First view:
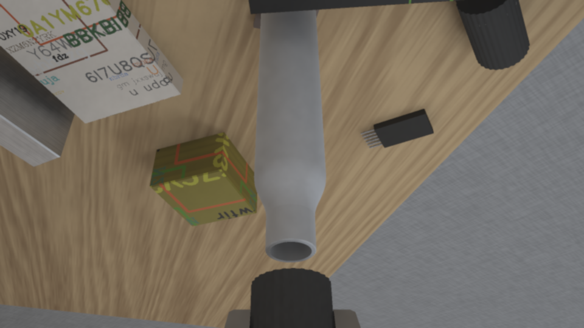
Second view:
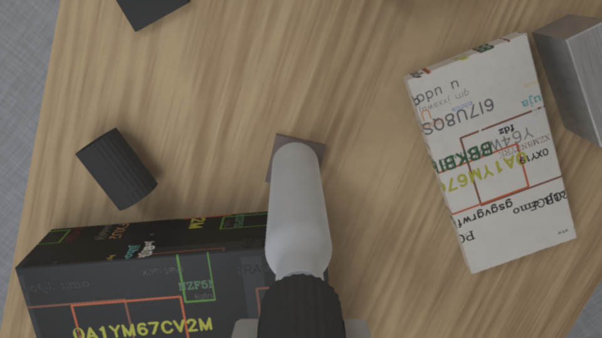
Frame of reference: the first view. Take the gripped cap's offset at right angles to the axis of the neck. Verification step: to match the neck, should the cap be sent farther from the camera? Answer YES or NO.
NO
